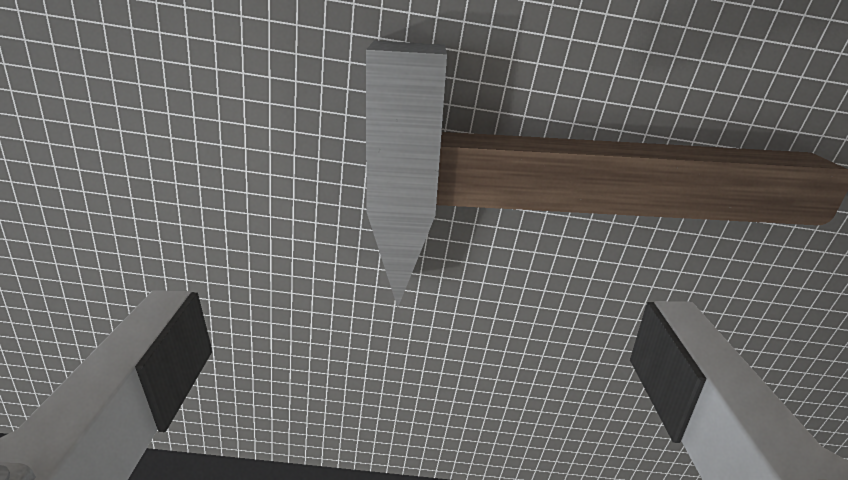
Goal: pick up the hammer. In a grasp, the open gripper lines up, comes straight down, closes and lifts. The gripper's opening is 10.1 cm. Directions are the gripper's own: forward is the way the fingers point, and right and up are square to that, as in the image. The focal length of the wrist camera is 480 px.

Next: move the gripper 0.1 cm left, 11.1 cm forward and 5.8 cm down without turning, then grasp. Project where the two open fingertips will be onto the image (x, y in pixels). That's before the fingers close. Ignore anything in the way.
[319, 273] and [523, 278]

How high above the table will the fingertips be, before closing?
1.9 cm

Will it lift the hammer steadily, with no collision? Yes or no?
No
